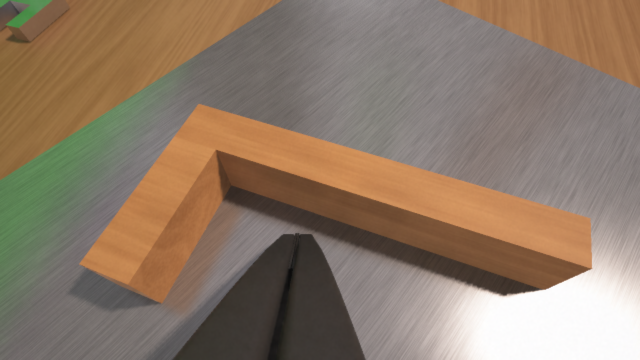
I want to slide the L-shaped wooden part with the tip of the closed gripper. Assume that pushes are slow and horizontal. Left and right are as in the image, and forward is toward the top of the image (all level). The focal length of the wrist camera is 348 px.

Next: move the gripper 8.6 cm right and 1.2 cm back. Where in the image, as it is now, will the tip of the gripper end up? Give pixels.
[516, 274]

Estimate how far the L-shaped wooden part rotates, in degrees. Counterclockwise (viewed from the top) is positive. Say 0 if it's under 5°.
0

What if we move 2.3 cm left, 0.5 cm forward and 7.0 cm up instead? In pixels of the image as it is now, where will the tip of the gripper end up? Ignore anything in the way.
[186, 123]

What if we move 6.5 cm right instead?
[455, 244]
